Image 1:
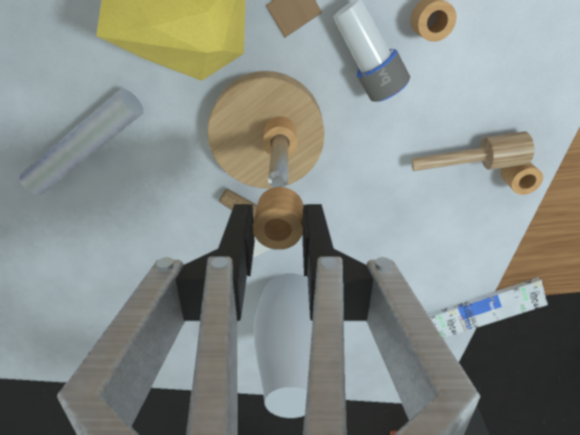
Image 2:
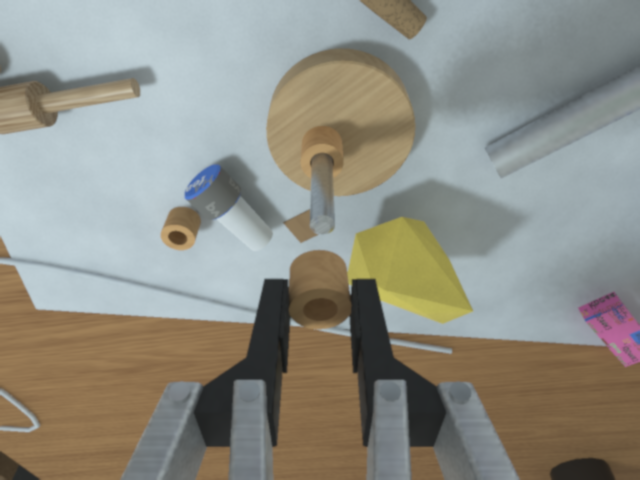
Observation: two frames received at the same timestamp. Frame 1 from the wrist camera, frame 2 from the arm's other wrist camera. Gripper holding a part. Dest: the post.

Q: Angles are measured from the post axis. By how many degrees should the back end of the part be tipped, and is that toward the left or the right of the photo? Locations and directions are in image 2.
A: 3°, toward the left.

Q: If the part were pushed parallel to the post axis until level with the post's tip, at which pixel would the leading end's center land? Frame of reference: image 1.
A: (281, 181)

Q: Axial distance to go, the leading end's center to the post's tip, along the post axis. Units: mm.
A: 20 mm

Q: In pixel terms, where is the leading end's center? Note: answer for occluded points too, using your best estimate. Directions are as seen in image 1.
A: (280, 206)

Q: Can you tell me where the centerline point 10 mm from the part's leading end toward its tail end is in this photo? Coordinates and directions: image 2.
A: (319, 294)

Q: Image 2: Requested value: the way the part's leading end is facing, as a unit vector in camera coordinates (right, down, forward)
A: [-0.05, -0.66, 0.75]

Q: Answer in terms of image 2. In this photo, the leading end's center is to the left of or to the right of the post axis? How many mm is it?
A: 1 mm left

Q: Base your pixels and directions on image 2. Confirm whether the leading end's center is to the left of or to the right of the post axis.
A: Left

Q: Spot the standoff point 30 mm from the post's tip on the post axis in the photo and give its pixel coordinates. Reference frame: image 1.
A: (276, 220)

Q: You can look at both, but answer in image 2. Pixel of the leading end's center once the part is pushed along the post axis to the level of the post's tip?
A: (318, 228)

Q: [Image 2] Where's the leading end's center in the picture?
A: (318, 270)

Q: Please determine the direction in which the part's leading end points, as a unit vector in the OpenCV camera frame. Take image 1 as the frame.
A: [0.05, -0.55, 0.83]

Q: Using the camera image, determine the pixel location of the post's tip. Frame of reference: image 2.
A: (322, 228)

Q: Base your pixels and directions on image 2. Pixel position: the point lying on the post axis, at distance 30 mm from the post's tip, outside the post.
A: (322, 293)

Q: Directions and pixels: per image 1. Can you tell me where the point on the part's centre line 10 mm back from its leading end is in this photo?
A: (278, 220)

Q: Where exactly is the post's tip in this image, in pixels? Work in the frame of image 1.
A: (278, 181)
